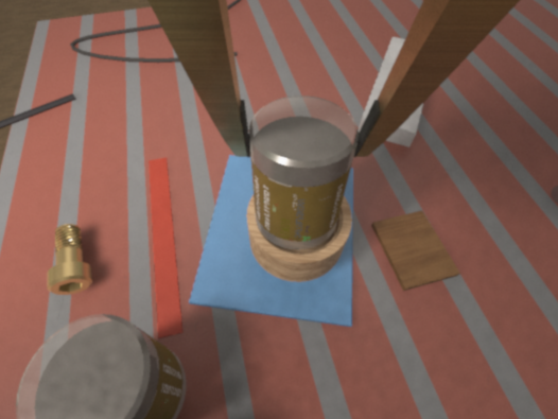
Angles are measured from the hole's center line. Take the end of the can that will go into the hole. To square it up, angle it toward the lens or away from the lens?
Away from the lens

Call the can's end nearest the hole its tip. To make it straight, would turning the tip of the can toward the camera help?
No

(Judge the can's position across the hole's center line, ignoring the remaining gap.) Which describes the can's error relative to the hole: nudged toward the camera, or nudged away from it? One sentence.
It's nudged toward the camera.

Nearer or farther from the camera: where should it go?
farther

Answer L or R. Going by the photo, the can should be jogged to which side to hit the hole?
R

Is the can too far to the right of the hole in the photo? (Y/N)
N

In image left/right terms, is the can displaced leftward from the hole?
Yes
